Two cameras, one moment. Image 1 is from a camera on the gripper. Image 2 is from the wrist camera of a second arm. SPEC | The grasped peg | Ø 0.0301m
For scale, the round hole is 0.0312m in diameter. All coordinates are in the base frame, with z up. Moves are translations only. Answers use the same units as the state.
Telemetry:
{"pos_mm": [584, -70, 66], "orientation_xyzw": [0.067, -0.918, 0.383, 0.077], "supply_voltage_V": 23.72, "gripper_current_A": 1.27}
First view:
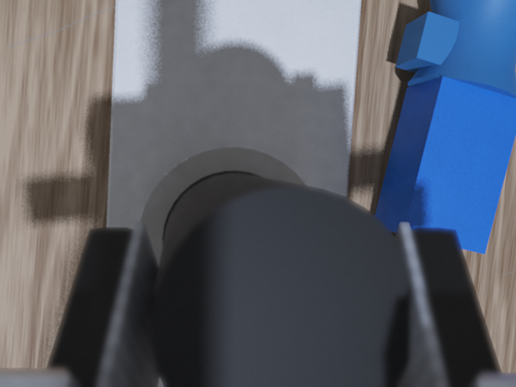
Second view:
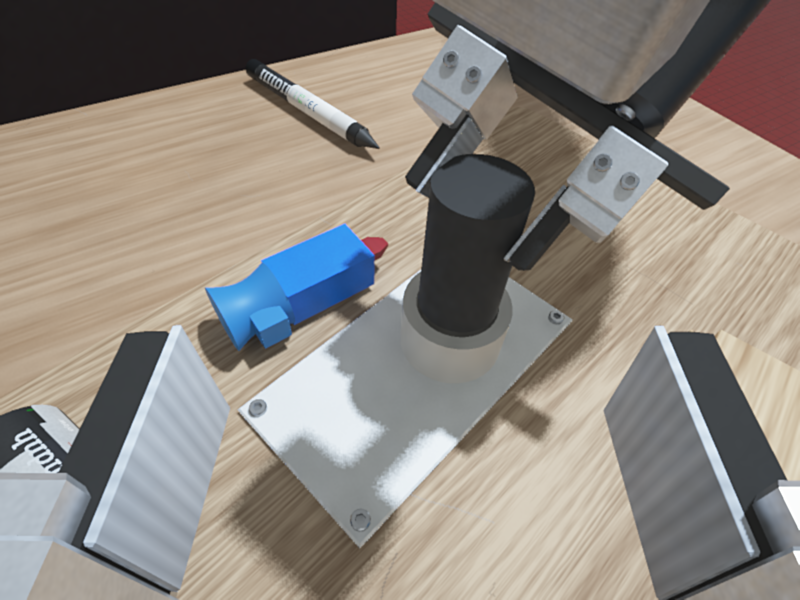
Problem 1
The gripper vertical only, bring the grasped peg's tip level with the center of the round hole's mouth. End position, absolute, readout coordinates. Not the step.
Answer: [584, -70, 64]
